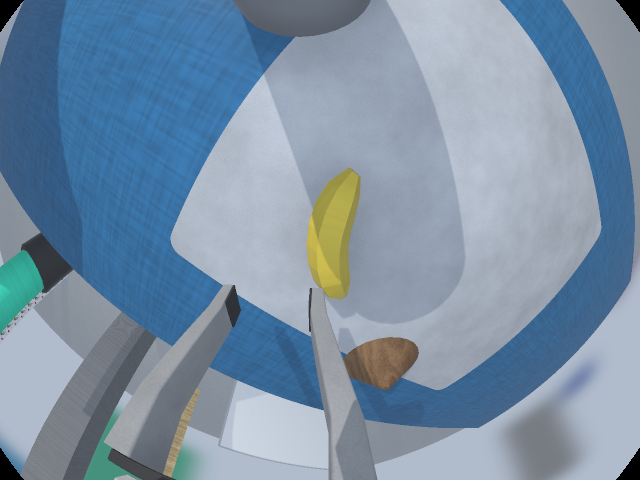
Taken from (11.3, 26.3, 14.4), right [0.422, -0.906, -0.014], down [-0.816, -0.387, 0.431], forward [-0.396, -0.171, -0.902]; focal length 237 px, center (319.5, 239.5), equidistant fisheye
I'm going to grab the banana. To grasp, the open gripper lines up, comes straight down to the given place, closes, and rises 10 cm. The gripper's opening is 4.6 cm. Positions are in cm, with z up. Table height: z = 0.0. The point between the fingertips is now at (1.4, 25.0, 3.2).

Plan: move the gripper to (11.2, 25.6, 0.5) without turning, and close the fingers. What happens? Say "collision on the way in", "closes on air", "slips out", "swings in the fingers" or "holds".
closes on air

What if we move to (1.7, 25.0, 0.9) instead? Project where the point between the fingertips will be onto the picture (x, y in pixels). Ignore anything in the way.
(280, 275)

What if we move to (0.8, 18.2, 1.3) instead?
(360, 318)

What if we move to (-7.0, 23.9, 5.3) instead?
(251, 389)

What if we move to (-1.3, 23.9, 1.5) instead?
(280, 314)

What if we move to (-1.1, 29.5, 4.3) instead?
(195, 309)

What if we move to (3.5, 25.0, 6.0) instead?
(276, 307)

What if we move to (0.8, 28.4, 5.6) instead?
(207, 312)
